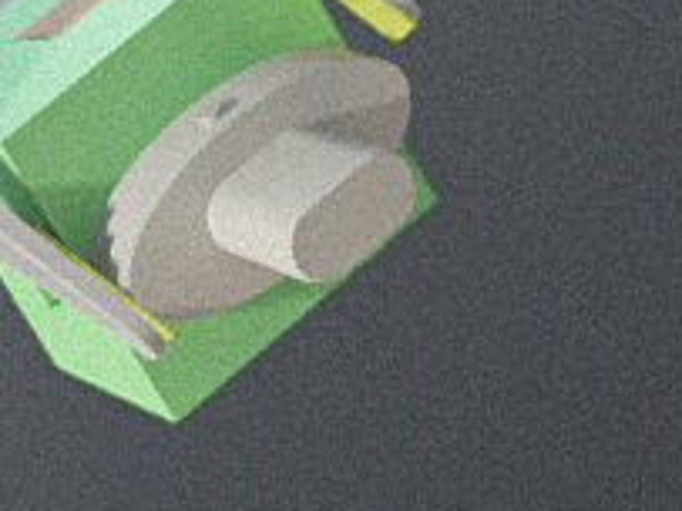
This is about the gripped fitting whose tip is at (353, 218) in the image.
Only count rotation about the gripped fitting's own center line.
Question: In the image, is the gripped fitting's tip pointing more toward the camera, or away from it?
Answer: toward
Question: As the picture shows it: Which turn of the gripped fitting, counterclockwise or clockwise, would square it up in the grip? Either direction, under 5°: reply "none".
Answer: counterclockwise
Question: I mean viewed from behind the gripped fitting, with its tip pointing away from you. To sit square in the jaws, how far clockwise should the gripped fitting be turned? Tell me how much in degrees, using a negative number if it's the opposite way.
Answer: 14
